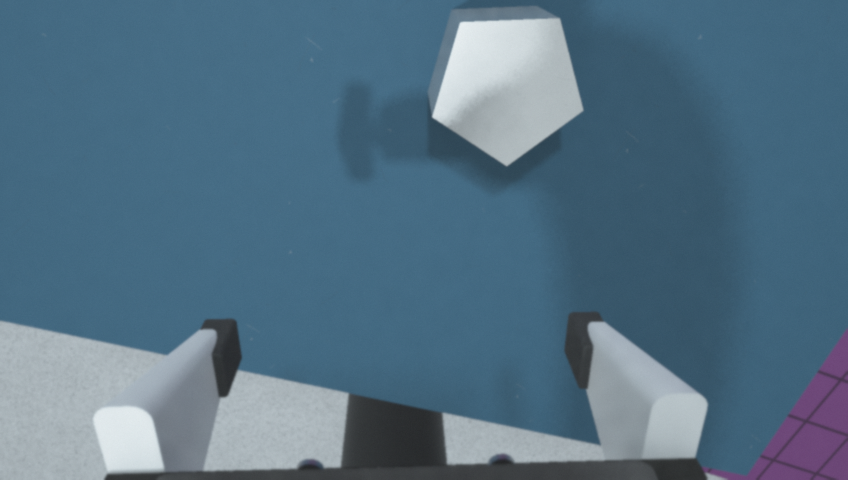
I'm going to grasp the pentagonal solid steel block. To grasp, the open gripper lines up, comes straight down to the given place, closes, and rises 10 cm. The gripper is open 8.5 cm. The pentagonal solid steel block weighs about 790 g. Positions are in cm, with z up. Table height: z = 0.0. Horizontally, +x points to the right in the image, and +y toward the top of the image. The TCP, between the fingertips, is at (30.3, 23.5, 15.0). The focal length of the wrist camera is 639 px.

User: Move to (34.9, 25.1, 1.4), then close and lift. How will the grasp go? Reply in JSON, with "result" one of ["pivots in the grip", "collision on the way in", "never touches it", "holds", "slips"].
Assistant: {"result": "slips"}

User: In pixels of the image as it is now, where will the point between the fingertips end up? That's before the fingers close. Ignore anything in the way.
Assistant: (502, 129)

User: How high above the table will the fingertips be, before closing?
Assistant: 1.4 cm

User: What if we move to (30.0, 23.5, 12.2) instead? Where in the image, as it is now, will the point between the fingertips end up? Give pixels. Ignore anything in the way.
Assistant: (393, 282)

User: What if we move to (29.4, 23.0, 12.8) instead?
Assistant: (370, 309)

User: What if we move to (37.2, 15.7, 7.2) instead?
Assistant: (565, 381)

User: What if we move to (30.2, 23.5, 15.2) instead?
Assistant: (400, 339)

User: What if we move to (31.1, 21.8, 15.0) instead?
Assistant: (431, 387)

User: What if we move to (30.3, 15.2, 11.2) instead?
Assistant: (406, 463)

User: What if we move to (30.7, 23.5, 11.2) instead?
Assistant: (413, 266)
